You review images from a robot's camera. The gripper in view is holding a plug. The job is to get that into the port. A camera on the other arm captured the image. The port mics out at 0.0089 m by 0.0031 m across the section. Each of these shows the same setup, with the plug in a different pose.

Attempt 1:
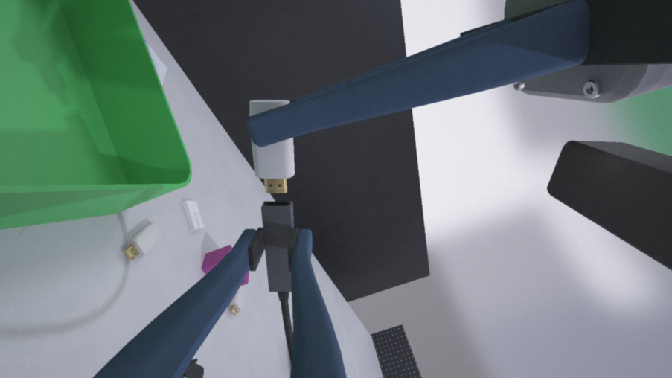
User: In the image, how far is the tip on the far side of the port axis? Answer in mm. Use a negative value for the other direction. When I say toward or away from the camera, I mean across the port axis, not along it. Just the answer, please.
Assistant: 0.0
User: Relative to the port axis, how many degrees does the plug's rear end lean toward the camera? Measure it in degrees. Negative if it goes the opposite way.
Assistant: 0.0
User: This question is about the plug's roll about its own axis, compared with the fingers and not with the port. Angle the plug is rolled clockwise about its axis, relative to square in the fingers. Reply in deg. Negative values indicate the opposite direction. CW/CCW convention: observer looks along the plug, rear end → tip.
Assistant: 0.0
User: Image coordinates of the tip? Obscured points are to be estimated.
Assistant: (276, 192)
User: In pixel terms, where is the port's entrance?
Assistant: (277, 203)
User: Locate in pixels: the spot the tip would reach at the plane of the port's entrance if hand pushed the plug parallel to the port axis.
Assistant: (277, 203)
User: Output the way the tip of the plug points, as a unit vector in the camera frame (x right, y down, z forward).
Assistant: [0.00, 0.92, 0.40]

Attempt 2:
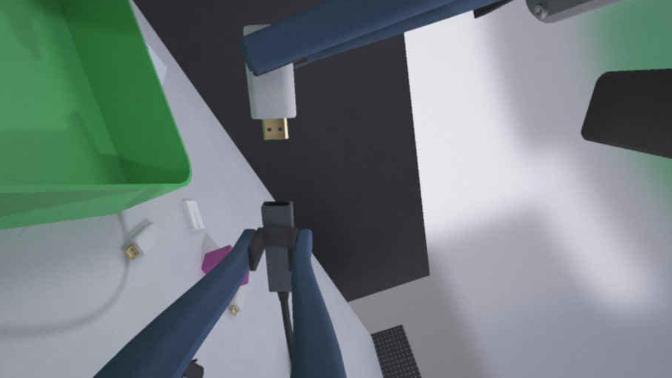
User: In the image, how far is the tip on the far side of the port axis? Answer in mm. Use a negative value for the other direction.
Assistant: -4.9
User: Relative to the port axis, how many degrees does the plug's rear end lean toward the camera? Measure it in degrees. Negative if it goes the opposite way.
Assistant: -4.8
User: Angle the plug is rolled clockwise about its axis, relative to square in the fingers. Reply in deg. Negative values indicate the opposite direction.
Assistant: 0.0
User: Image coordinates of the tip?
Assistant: (276, 139)
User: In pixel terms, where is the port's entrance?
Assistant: (277, 203)
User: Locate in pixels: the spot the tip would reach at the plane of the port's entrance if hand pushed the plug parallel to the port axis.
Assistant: (280, 208)
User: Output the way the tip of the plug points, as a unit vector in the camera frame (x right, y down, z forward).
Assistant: [0.04, 0.95, 0.32]

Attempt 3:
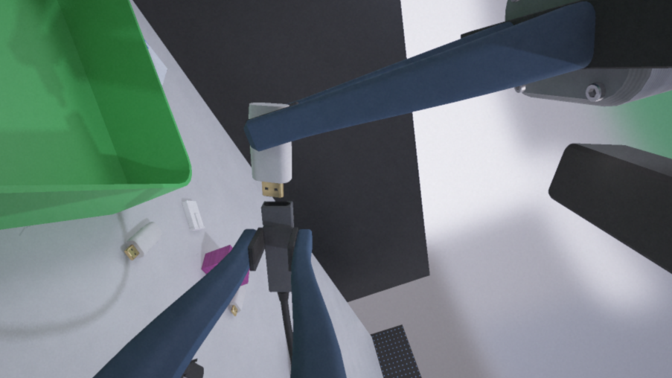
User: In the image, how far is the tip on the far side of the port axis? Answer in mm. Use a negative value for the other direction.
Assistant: -1.0
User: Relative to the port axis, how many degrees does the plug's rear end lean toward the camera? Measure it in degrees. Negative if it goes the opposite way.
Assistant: 1.2
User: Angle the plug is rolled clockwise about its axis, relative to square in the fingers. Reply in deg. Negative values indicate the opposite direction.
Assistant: 10.5
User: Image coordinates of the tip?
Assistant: (272, 195)
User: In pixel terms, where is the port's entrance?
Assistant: (277, 203)
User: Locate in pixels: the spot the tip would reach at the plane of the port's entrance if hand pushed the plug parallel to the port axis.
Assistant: (273, 205)
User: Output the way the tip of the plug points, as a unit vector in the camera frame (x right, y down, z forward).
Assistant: [-0.04, 0.91, 0.41]

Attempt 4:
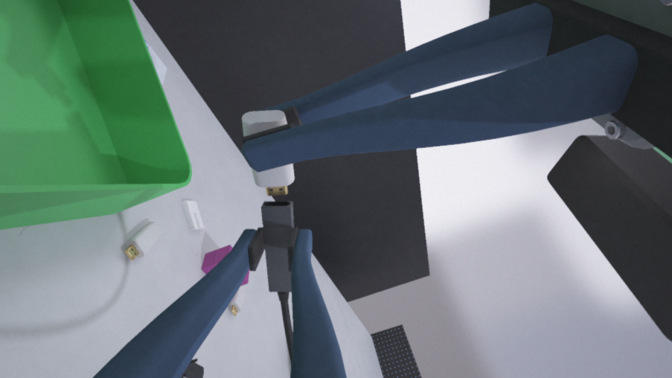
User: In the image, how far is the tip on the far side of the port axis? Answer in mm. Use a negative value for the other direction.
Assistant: 1.9
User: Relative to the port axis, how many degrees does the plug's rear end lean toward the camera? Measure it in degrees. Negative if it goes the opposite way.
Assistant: 20.9
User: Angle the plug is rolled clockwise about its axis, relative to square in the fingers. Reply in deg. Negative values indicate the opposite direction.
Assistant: -5.5
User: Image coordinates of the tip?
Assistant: (277, 193)
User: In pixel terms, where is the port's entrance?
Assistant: (277, 203)
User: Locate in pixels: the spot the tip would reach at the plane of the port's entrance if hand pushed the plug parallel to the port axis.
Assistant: (277, 201)
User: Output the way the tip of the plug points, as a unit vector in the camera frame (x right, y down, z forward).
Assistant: [0.01, 0.71, 0.70]
